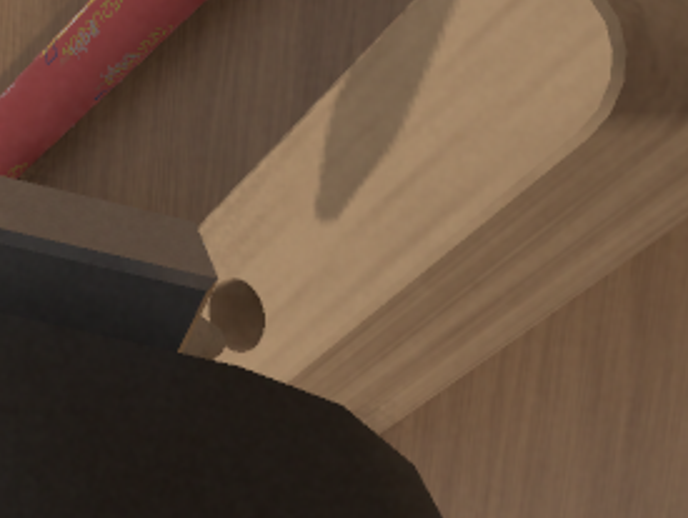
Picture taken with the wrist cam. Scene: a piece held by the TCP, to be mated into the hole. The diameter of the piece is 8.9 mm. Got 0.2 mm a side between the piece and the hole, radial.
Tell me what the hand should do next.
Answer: Swing the piece's tail end 6 degrees down in the image and 5 degrees toward the camera, pivoting on its leading end. Move the piece 3 mm up in the image and 4 mm away from the camera. Then guide it straight in.
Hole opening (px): [236, 315]
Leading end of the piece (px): [215, 341]
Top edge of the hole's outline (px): [228, 278]
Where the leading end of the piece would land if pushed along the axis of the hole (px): [267, 333]
